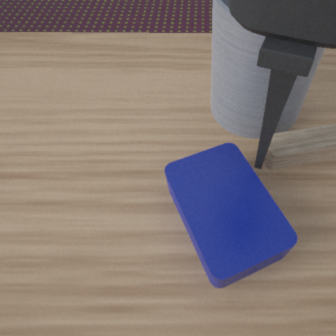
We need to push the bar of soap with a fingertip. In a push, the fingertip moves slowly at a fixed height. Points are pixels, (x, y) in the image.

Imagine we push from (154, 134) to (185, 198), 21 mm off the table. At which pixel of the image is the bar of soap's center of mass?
(224, 209)

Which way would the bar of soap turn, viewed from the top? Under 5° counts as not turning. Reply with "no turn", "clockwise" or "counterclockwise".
counterclockwise
